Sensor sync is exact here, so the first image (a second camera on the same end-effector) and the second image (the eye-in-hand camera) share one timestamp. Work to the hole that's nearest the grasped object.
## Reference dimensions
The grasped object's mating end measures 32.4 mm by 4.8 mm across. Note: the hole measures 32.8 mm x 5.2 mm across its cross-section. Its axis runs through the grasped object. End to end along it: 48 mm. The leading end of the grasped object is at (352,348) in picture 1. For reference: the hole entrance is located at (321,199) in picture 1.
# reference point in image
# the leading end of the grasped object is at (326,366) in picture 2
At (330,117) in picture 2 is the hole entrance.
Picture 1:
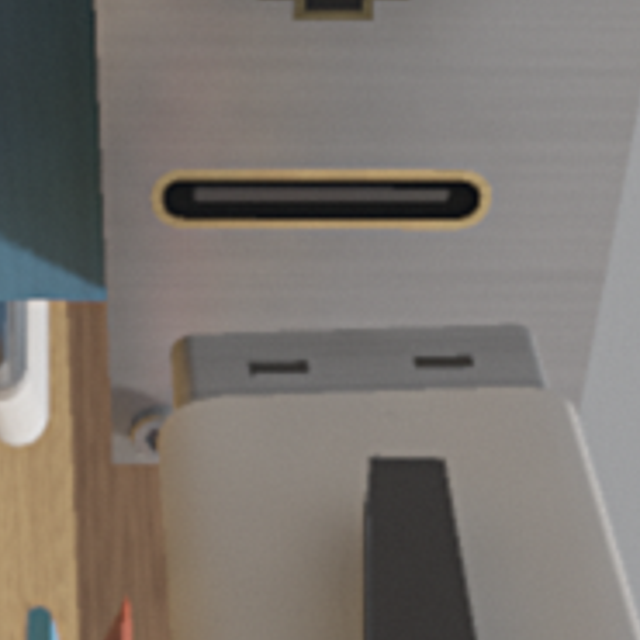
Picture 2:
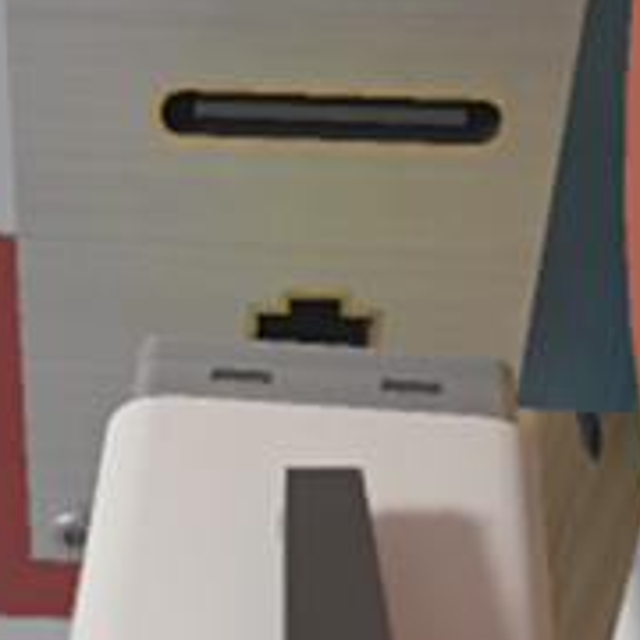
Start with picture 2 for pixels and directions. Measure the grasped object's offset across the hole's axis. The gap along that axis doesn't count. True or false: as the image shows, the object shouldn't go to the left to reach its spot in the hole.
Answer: True

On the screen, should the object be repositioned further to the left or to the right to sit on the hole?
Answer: It should be repositioned further to the right.

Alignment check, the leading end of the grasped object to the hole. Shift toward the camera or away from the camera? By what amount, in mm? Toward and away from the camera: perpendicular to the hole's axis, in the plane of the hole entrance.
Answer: Toward, 6 mm

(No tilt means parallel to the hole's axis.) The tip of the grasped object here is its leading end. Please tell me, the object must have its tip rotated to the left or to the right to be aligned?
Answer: To the left.

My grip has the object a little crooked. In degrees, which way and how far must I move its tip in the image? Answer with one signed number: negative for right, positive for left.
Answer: 3°

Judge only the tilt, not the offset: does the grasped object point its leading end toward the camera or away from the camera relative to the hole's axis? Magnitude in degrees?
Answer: Away, 1°

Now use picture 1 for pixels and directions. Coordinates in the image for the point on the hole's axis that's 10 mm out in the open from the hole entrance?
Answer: (327,258)

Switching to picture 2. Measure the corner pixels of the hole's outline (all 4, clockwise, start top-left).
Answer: (162,88), (503,99), (496,147), (161,135)

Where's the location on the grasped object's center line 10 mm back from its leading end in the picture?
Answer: (322,440)

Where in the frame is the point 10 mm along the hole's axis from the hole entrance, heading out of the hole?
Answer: (333,175)

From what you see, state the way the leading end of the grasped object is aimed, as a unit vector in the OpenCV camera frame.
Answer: [0.09, -0.69, 0.72]

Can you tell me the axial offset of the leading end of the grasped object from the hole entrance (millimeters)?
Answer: 31 mm

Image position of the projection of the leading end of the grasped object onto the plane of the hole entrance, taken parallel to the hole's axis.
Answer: (319,168)

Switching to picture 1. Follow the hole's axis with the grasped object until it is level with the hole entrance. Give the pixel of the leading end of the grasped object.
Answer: (331,151)

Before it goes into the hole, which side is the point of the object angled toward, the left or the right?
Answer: It's angled toward the left.

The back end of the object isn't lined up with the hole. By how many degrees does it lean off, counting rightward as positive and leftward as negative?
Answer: +3°

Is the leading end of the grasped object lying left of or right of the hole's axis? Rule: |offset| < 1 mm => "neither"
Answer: Right

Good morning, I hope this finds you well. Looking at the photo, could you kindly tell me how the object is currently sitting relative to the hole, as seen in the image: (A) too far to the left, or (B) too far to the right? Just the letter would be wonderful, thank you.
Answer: B
